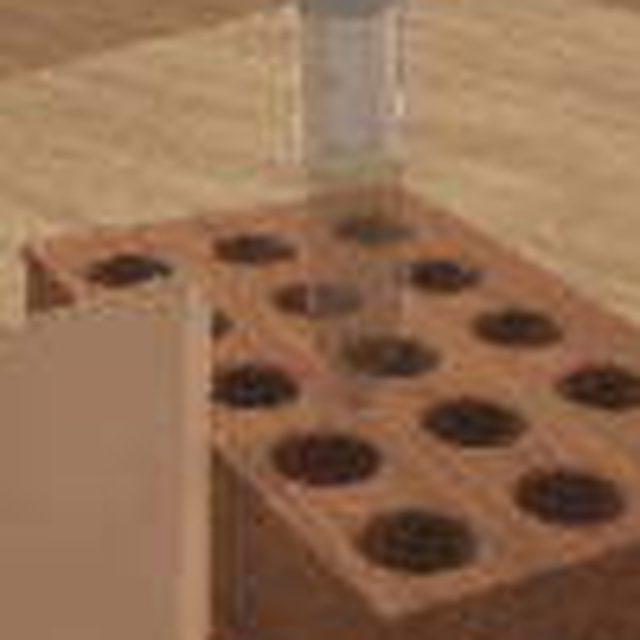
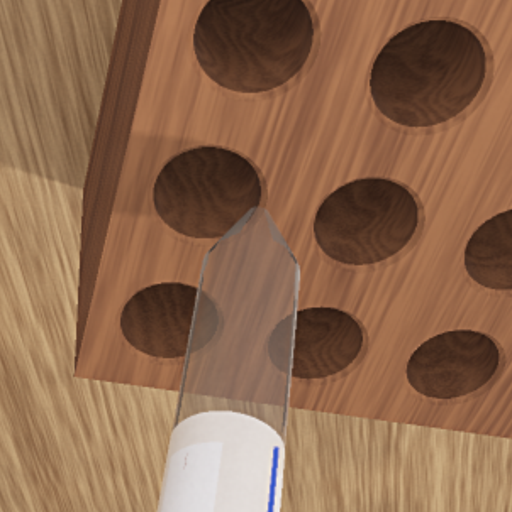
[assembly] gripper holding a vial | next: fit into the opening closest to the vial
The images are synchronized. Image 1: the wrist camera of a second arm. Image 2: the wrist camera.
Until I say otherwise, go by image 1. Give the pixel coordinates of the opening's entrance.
(325, 455)
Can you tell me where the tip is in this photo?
(360, 402)
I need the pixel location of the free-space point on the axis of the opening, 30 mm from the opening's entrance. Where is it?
(331, 301)
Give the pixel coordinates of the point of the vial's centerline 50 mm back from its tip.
(351, 160)
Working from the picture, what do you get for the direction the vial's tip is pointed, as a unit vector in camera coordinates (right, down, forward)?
[0.06, 0.89, 0.45]
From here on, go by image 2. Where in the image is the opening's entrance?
(207, 197)
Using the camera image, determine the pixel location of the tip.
(258, 215)
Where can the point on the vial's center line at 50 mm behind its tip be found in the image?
(229, 433)
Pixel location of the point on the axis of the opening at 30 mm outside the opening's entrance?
(218, 299)
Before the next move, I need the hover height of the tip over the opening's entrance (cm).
0.8 cm
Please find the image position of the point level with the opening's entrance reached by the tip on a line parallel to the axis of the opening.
(254, 192)
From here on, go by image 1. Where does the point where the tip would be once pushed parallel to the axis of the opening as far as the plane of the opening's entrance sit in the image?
(358, 439)
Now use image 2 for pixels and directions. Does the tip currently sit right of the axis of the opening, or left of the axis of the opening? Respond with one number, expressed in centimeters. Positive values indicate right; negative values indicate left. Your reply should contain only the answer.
0.9
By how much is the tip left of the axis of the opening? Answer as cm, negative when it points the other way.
-0.9
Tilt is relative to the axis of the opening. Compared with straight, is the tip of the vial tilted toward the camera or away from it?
The tip is tilted 4° toward the camera.
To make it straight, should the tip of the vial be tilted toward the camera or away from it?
The tip should be tilted 4° away from the camera.
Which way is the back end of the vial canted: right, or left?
It's canted left.
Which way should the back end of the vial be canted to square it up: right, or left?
It should be canted right.
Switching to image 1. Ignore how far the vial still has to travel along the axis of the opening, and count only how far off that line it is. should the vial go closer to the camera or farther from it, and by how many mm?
closer to the camera, 6 mm
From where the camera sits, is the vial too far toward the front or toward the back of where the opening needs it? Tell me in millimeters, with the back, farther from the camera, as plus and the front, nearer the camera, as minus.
+6 mm
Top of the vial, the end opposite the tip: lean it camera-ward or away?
Away
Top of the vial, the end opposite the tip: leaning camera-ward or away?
Camera-ward
